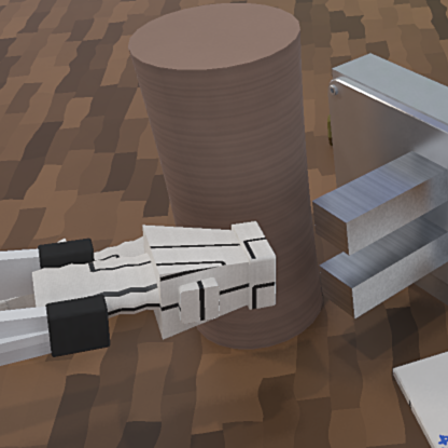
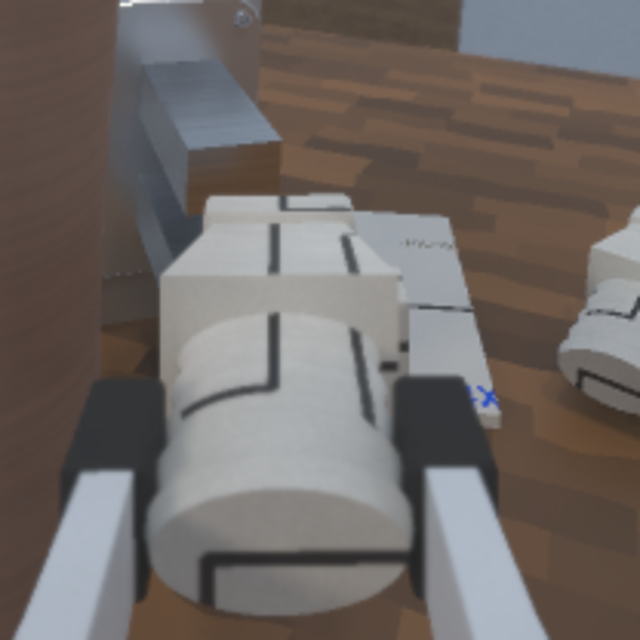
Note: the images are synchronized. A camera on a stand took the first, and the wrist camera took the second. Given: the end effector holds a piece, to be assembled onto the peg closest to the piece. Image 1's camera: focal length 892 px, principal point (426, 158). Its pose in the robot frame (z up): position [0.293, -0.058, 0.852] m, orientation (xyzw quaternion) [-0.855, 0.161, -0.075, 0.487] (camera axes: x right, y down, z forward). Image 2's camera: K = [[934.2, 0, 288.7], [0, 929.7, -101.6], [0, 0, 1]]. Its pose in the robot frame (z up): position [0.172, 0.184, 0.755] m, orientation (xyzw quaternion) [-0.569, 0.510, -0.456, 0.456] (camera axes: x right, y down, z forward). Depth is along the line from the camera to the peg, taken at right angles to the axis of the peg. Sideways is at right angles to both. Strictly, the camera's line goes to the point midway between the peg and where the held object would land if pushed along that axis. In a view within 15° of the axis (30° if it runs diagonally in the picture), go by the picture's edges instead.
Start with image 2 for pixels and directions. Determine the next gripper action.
Swing the piece's tail end 12 deg right and 17 deg farther from the camera, pivoting on its leading end. Then slide it straight on.
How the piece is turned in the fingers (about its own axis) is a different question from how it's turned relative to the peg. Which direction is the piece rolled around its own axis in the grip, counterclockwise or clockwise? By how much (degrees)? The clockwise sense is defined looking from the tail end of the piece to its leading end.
0 deg
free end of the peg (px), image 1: (330, 228)
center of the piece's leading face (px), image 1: (265, 262)
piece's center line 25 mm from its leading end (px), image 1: (191, 274)
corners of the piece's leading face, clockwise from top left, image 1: (255, 219), (276, 255), (275, 307), (255, 268)
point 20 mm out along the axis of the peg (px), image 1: (285, 252)
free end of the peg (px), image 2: (234, 177)
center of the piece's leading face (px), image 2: (278, 250)
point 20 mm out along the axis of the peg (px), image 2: (264, 227)
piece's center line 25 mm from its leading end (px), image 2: (279, 319)
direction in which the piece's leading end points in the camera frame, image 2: [-0.01, -0.03, 1.00]
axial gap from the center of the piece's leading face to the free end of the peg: 28.2 mm
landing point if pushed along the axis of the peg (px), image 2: (234, 177)
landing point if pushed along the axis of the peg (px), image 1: (330, 228)
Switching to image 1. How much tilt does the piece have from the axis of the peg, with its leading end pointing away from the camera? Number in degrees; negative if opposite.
-9
